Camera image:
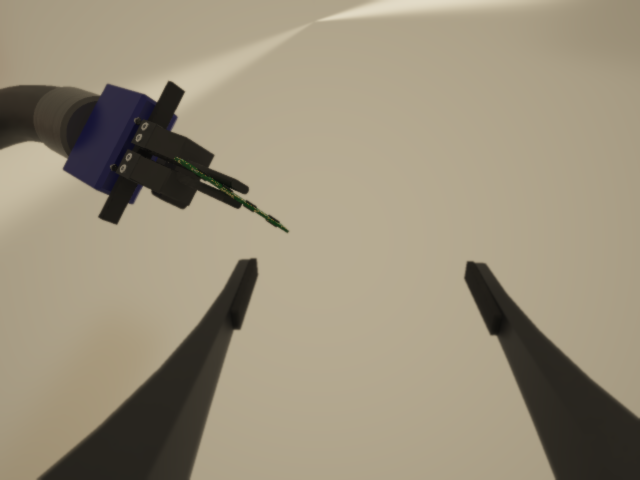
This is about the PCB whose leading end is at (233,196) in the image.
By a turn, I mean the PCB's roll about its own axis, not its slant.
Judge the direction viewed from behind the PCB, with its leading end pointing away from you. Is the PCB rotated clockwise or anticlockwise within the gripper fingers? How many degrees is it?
Anticlockwise, 7°
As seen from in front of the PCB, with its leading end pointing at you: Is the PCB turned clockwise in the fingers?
Yes
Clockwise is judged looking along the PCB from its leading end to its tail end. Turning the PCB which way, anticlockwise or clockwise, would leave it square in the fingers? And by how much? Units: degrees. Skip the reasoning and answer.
Anticlockwise, 7°
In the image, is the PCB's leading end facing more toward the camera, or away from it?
Toward
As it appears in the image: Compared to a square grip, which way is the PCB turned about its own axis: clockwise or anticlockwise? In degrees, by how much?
Clockwise, 7°
